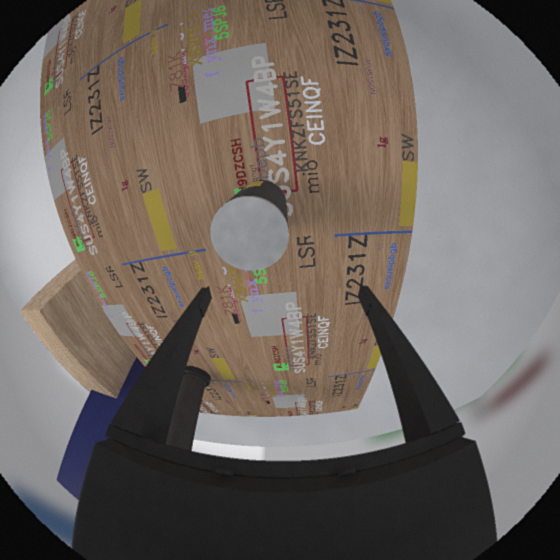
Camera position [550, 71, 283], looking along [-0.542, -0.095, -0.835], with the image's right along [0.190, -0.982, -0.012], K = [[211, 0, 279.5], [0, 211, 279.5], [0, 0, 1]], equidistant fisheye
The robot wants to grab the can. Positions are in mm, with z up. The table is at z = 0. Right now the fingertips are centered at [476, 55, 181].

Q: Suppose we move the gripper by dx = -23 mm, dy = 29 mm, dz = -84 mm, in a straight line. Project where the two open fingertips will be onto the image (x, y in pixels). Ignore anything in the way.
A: [206, 256] and [297, 253]

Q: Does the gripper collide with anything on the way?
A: No.
